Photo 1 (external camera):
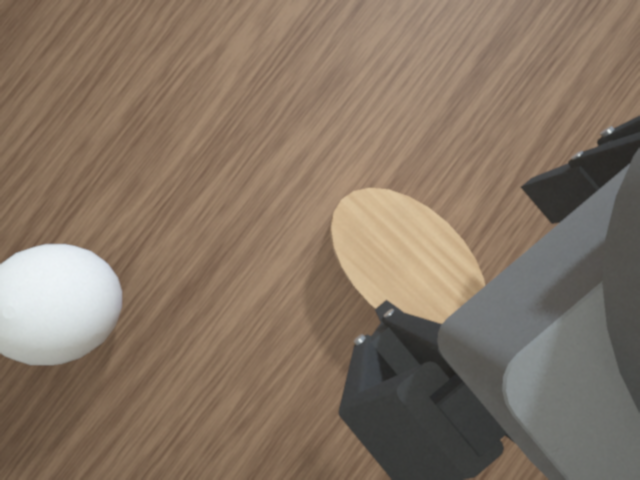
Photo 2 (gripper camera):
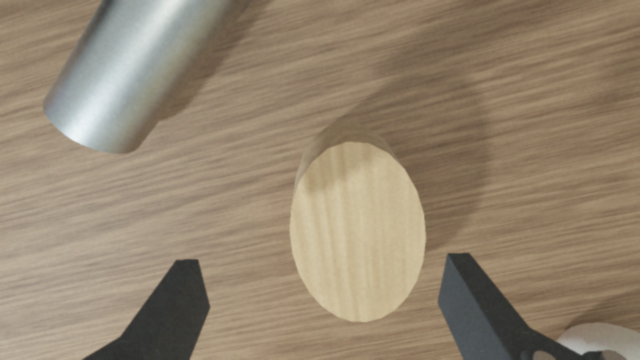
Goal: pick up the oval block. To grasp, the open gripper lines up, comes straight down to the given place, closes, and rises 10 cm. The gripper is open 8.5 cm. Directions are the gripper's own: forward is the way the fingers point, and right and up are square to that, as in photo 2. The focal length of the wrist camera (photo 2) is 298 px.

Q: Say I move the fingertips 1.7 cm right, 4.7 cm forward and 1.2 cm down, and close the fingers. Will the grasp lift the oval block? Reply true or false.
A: true
